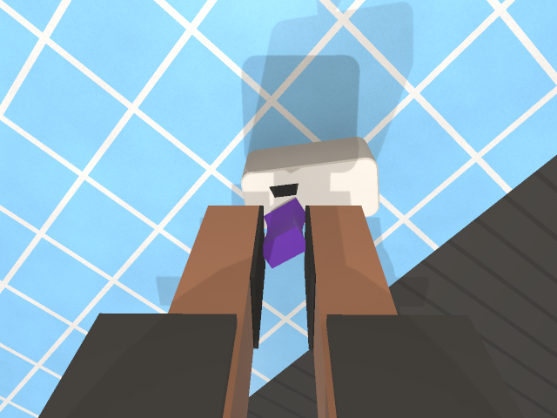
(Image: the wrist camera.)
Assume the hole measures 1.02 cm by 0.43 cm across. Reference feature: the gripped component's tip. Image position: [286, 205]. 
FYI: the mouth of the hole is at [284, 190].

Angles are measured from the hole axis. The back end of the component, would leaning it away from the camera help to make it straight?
Yes
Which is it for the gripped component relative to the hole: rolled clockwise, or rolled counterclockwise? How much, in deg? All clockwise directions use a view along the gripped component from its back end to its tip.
Counterclockwise, 24 degrees
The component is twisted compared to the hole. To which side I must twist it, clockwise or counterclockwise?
Clockwise
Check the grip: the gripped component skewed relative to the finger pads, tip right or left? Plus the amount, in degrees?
Right, 1 degree
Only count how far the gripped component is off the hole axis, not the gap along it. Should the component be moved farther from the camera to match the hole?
No
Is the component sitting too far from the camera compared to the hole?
Yes
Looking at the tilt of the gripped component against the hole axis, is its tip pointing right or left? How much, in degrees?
Right, 1 degree
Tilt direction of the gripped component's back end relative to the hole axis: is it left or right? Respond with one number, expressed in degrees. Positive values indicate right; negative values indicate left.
-1
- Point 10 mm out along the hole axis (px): [284, 203]
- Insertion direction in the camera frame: [0.02, -0.45, 0.89]
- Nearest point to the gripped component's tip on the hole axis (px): [284, 197]
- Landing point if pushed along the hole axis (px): [286, 197]
